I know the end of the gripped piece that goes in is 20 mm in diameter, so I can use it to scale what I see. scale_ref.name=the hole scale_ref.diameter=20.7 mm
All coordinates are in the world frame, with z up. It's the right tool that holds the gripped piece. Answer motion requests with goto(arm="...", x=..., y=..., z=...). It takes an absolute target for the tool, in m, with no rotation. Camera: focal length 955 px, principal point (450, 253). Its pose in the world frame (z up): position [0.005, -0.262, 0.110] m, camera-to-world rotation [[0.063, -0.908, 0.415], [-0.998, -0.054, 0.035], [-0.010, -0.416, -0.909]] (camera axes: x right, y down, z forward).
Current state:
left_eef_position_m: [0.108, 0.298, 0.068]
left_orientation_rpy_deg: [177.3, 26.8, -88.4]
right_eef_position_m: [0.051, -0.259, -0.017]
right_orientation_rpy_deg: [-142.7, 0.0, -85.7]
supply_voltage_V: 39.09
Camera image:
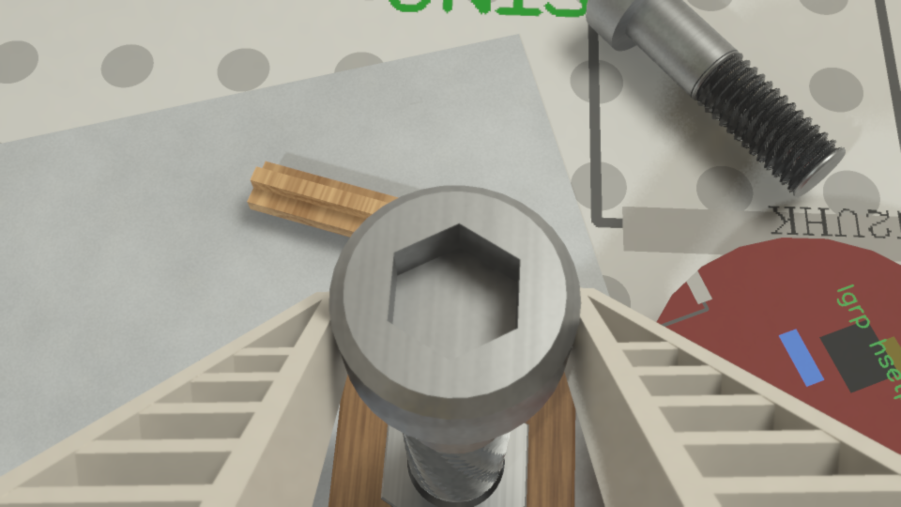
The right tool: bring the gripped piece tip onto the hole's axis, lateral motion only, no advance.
goto(arm="right", x=0.051, y=-0.259, z=-0.017)

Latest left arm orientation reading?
[177.3, 26.8, -88.4]
